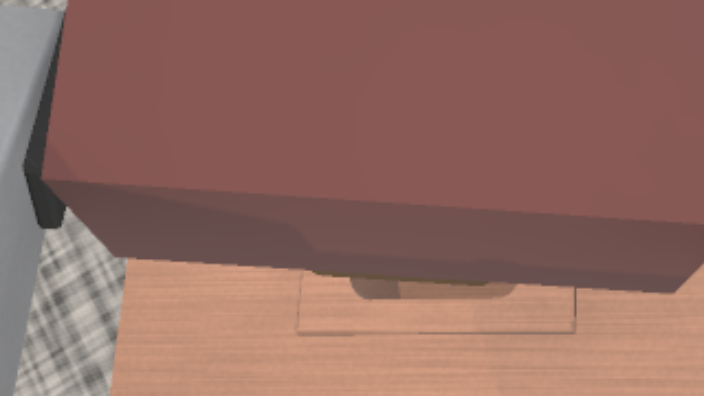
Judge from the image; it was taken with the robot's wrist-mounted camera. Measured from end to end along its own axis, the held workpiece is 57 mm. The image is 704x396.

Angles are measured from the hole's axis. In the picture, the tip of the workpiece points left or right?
left
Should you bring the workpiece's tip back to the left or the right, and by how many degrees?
The right, 18°
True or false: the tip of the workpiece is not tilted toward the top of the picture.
False
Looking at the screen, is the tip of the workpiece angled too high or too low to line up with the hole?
Too high
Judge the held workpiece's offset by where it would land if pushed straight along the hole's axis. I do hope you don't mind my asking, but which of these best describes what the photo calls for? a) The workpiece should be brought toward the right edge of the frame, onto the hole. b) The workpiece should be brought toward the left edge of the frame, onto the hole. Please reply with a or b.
b
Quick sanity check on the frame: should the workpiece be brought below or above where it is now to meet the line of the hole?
Above
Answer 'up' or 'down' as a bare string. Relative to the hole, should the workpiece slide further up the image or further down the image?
up
